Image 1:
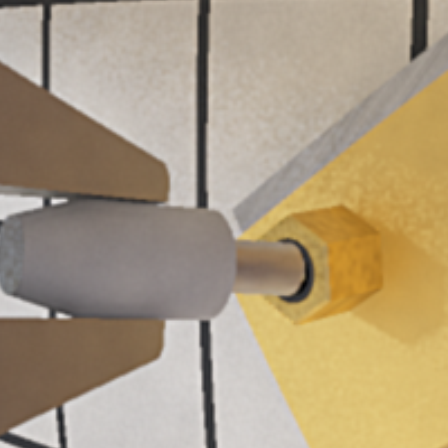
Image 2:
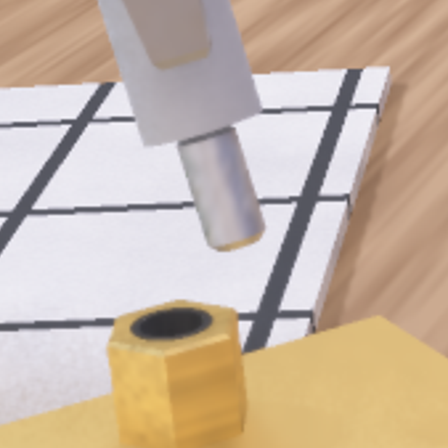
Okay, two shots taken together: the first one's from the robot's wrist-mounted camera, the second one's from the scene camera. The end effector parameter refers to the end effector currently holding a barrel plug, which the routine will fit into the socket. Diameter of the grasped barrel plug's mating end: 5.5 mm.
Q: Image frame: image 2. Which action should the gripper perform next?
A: Swing the barrel plug's rear end 10 degrees to the right and 12 degrees toward the viewer, pivoting on its tip. Shift the barrel plug 6.9 mm to the left. Then guide it straight in.
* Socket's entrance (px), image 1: (290, 270)
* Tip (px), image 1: (294, 269)
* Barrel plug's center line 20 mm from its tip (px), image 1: (129, 260)
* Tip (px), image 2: (239, 245)
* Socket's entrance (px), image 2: (171, 324)
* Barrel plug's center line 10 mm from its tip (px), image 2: (206, 138)
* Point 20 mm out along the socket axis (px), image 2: (144, 112)
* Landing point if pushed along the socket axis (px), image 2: (247, 312)
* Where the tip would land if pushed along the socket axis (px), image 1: (334, 260)
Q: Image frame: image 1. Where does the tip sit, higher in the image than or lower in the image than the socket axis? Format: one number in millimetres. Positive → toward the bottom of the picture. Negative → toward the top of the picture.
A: 0.0
